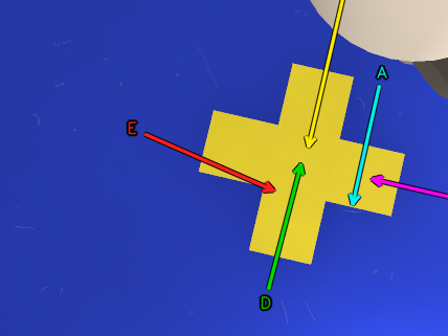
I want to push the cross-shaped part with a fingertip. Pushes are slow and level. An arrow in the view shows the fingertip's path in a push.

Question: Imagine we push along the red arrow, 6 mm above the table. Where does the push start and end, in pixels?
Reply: From [145, 134] to [273, 190]

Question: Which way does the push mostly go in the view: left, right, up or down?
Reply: right

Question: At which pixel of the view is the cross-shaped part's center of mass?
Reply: [302, 162]

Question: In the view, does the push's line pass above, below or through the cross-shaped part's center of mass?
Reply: Below it

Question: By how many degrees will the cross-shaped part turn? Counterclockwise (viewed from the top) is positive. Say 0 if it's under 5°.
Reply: 26
